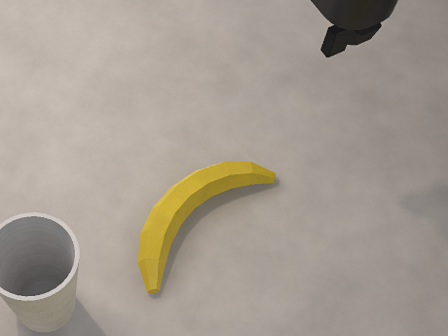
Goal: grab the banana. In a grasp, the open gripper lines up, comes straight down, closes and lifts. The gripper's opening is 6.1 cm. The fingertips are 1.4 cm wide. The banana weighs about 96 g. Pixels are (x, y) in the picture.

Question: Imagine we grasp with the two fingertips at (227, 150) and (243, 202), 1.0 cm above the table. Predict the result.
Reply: It's held firmly, and lifts cleanly.
